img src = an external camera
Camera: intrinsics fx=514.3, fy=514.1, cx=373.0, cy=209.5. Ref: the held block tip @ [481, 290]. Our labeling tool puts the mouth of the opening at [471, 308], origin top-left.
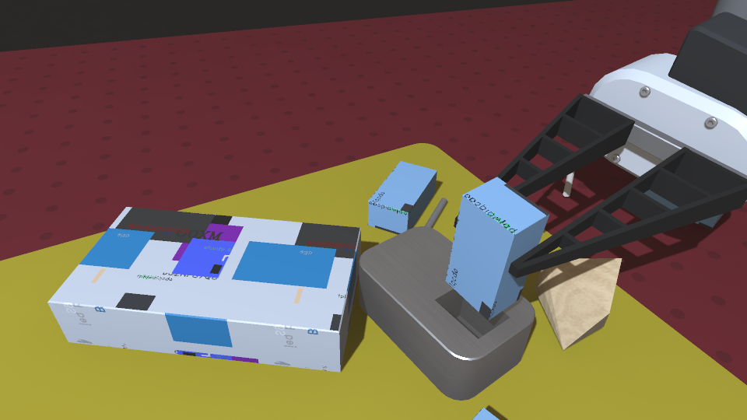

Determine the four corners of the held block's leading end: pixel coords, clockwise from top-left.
[445, 281], [475, 262], [518, 299], [488, 321]
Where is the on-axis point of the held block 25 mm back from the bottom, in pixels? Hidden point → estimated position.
[492, 252]
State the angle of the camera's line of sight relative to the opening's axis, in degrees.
43°
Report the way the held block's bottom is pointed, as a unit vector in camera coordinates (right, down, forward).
[-0.03, 0.73, 0.68]
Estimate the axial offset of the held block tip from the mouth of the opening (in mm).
9.8 mm
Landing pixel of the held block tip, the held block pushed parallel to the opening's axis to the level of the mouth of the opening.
[478, 305]
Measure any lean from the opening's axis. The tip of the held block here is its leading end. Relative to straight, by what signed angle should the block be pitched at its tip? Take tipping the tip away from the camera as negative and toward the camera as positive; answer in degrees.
+5°
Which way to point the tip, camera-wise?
Toward the camera.
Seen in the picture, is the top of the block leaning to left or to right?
right
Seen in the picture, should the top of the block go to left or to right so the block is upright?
left
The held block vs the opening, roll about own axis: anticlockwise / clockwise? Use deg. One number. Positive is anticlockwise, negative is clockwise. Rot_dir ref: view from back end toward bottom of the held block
0
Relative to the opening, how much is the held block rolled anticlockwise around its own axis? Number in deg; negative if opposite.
0
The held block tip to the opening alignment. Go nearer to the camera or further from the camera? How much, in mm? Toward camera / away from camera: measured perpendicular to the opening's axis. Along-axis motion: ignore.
Nearer, 2.8 mm
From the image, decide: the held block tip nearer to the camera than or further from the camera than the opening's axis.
Further
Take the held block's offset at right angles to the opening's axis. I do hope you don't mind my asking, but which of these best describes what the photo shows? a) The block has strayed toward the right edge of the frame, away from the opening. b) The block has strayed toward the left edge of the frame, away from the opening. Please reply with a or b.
a
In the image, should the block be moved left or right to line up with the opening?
Left
